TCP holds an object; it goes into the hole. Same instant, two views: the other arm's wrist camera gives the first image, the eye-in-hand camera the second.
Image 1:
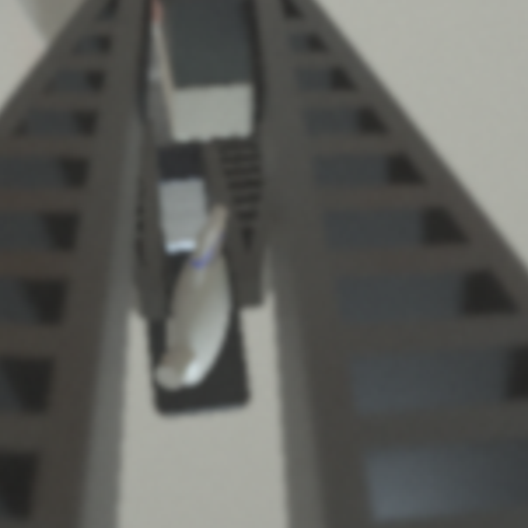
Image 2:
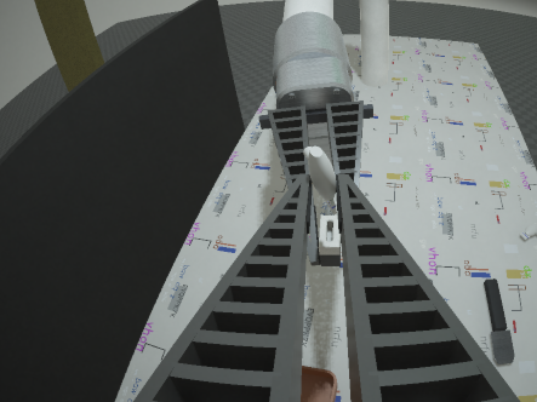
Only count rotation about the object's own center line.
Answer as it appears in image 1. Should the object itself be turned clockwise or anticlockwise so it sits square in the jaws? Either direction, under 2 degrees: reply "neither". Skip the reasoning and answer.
anticlockwise
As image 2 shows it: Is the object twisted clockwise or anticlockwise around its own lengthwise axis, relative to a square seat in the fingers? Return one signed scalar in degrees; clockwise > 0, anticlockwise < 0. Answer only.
-24
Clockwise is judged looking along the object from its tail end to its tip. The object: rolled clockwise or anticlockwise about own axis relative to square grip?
anticlockwise
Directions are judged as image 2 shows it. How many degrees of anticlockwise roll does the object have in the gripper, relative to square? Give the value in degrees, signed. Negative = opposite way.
24
